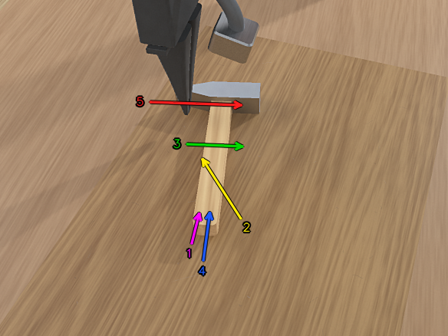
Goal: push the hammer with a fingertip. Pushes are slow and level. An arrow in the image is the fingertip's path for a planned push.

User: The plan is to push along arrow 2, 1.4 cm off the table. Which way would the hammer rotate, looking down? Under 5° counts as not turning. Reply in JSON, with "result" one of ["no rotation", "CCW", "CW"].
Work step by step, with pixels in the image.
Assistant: The push goes from (240, 218) to (202, 159).
In the image, it goes mostly up.
The center of mass is at (224, 103).
The push's line passes left of the center of mass.
Pushing up, left of the center of mass, turns it clockwise.
Answer: {"result": "CW"}
